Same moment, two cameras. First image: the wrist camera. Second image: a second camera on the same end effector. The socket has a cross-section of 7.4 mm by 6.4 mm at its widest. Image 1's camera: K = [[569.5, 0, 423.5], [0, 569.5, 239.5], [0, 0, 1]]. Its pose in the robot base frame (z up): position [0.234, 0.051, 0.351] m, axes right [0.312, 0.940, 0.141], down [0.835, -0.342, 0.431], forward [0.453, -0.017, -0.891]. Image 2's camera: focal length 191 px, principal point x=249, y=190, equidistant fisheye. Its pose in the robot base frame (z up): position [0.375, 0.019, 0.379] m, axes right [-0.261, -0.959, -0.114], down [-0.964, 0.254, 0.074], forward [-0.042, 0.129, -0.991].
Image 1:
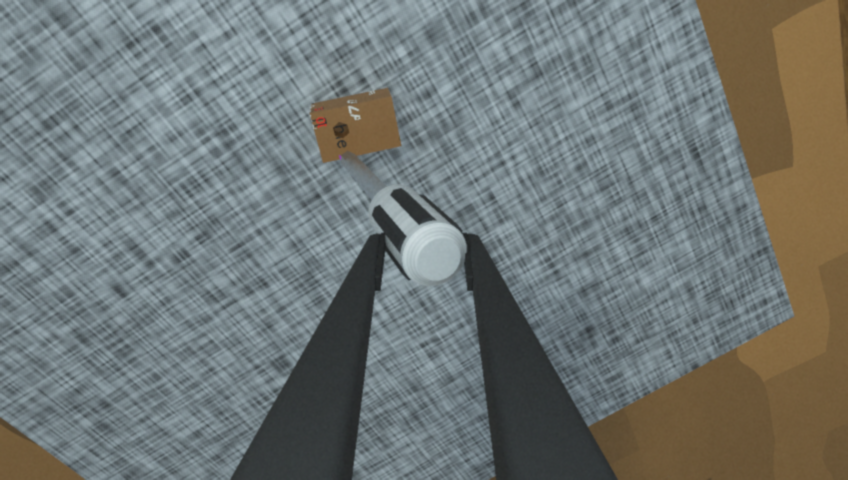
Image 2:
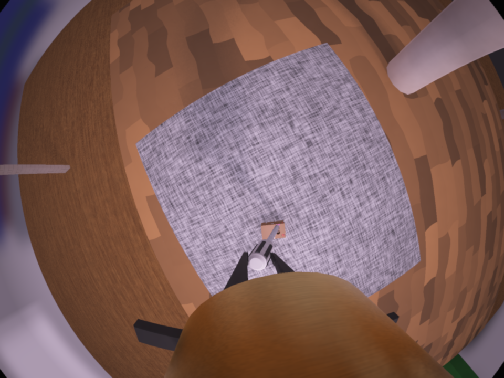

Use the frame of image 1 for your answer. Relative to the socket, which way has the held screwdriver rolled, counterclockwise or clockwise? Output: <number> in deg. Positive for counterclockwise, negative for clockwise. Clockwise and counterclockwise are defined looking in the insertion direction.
-10
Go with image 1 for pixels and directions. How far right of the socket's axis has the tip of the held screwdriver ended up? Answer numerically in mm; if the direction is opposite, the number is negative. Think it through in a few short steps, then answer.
Tip at x=347, y=158, socket at x=341, y=130
Gap along the axis ≈ 7.4 mm
Pushed straight in, it lands at x=347, y=153
Its miss has a component of 4.8 px right
Scale that way ≈ 2.34 px/mm
Offset = 4.8 / 2.34 = 2.1 mm
Answer: 2.1
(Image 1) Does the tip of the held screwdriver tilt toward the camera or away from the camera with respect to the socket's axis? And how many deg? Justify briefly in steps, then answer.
Tip at x=347, y=158
50 mm back along its center line: x=377, y=191
If it were straight, that would be at x=350, y=202
The difference has a component of 8.2 px toward the camera
At about 2.7 px/mm, that's 8.2 / 2.7 = 3.0 mm
Its tail end leans asin(3.0 / 50) = 3° that way, so its tip points away from the camera
Answer: Away, 3 degrees
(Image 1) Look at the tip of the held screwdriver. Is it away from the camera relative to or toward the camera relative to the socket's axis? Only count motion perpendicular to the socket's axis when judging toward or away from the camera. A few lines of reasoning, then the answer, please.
Image 1: tip at x=347, y=158, socket at x=341, y=130
Image 2: tip at x=277, y=226, socket at x=277, y=232
Let g be the gap along the axis, d the offset away from image 1's camera, and s the offset to the right in image 1
s ≈ 2.1 mm
In image 1 it looks 11.8 mm out along the axis: 0.25 g + 0.97 d - 0.02 s = 11.8
In image 2 it looks -7.9 mm out along the axis: 0.29 g - 0.94 d - 0.18 s = -7.9
Solving: g = 7.4 mm, d = 10.3 mm
Answer: Away
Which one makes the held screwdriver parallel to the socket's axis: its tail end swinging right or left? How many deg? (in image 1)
Left, 11 degrees
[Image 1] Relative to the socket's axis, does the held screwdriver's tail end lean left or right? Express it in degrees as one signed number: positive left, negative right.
-11
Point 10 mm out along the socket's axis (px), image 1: x=341, y=136
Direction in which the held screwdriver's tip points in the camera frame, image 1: [-0.33, -0.36, 0.88]
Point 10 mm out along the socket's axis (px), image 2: x=278, y=234
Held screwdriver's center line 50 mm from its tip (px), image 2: x=270, y=239
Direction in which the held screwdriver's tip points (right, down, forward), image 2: [0.30, -0.12, 0.95]
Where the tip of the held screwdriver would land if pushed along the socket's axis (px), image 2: x=277, y=225
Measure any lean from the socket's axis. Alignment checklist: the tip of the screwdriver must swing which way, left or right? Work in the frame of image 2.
left
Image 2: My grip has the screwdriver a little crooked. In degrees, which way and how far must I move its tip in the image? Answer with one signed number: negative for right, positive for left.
11°
